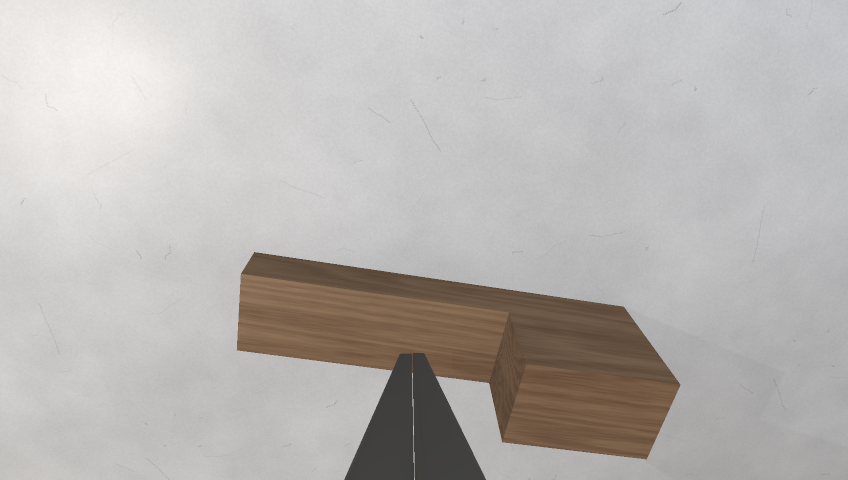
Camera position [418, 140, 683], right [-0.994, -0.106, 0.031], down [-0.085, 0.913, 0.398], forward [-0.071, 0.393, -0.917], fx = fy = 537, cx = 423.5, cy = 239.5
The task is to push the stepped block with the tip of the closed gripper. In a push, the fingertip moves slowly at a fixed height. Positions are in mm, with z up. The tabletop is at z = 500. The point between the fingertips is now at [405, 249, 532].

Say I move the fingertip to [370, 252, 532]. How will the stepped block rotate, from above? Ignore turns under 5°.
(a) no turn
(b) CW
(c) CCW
a
